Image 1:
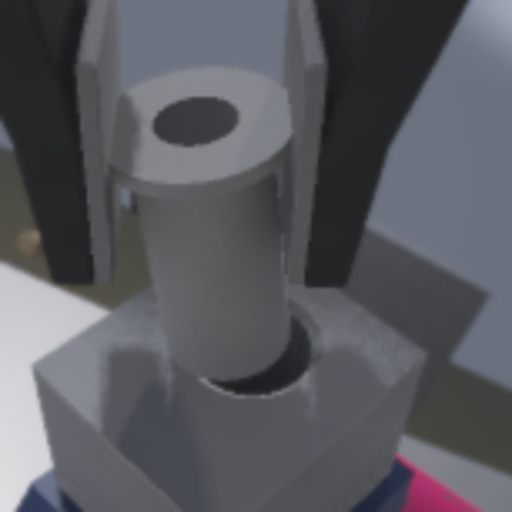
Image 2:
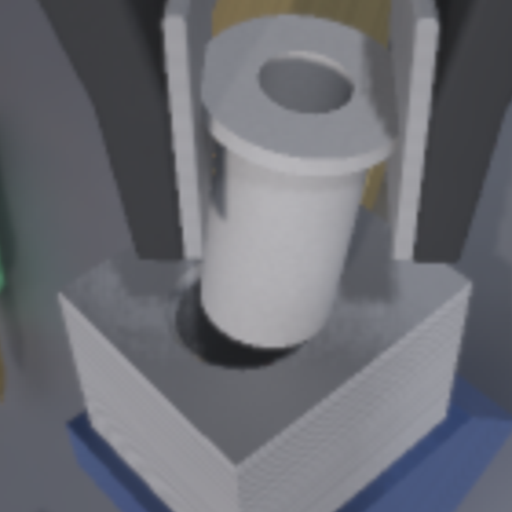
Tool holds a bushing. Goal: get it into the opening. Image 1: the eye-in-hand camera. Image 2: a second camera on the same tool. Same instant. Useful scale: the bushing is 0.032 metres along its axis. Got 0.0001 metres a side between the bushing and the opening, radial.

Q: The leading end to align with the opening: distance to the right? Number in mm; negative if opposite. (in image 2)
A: -3
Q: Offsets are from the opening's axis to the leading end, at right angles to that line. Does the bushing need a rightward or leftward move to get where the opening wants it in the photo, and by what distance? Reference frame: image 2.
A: Leftward, 3 mm
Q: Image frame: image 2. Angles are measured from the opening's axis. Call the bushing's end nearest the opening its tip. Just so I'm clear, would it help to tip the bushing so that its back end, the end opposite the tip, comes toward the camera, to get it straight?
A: No
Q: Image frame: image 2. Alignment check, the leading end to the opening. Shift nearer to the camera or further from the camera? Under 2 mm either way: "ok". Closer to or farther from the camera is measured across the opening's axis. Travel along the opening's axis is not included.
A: ok
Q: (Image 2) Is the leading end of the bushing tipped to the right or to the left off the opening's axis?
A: left
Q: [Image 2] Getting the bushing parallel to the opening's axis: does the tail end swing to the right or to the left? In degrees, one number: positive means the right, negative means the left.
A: -7
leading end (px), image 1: (228, 333)
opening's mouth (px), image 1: (251, 341)
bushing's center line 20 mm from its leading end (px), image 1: (209, 209)
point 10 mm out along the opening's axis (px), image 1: (255, 287)
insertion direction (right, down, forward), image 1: [-0.01, 0.76, 0.65]
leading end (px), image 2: (267, 292)
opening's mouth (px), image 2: (241, 309)
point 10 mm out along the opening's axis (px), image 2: (238, 249)
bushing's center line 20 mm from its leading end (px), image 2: (289, 170)
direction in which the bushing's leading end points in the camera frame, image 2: [-0.14, 0.72, 0.68]
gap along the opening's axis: 2 mm
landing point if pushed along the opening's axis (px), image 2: (267, 305)
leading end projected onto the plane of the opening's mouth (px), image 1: (227, 344)
